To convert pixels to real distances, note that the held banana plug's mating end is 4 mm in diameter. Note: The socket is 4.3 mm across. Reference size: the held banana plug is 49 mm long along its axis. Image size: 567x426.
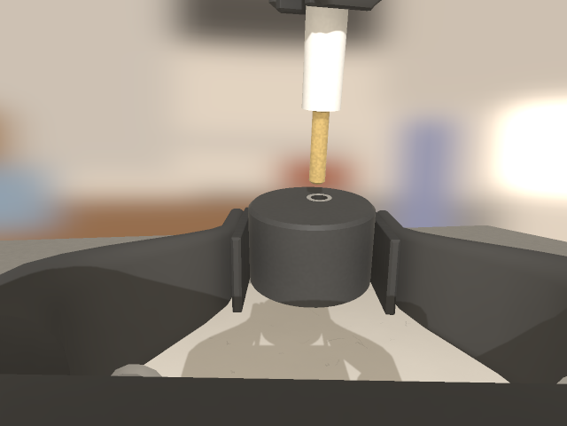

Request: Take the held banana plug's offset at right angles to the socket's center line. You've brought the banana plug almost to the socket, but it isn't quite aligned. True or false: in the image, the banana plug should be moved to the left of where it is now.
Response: False

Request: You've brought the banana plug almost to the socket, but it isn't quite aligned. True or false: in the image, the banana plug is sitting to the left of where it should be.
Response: True

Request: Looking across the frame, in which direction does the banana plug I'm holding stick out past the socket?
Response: To the left.

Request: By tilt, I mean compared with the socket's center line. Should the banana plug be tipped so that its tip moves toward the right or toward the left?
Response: Its tip should move toward the right.

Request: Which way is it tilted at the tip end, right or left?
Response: left

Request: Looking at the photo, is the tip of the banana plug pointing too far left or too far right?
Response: It's pointing too far left.
